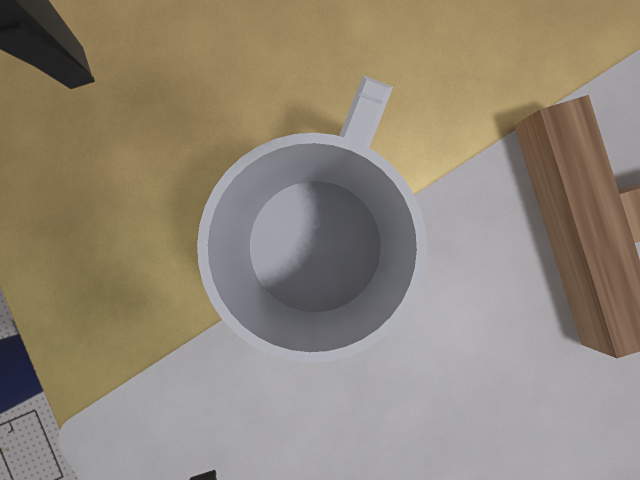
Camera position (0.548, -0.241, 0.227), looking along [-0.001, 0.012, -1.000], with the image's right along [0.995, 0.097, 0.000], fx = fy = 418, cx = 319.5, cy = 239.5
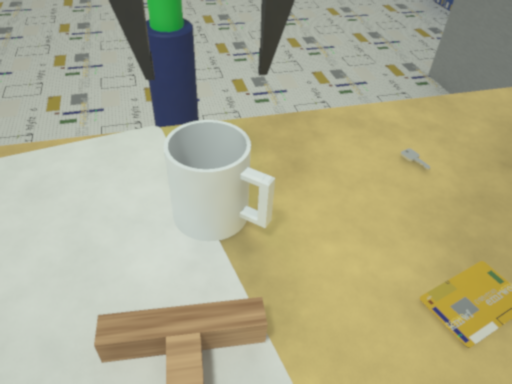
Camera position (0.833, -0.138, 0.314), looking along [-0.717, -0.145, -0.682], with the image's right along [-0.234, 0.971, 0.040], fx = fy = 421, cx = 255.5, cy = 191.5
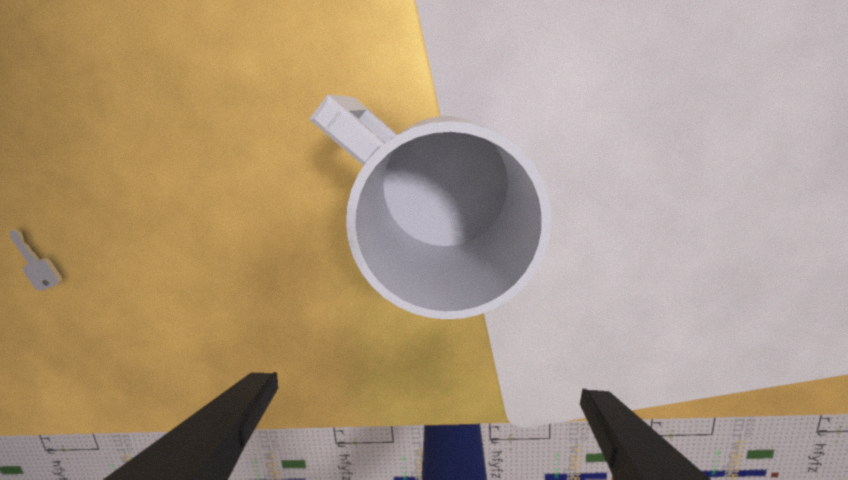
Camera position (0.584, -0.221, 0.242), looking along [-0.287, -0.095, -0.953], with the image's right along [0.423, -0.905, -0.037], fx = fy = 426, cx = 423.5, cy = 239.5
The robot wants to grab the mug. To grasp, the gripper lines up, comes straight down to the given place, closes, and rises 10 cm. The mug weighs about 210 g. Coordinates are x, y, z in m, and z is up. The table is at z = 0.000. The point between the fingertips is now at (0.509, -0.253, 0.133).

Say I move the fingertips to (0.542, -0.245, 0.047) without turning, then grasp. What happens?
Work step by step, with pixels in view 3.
Open fingertips: (352, 208) and (546, 216)
Their height above the table: 0.047 m
Way in: clear.
The fingers overlap it by 0.041 m from their tips.
Width at the pads: 0.075 m
Once gripped, the pads press on it about 10° from head-on.
Weight: about 210 g
Center of mass: (436, 191), 0.010 m horizontally from the middle of where it's gripped
The pads can hold that.
Answer: It's held firmly, and lifts cleanly.
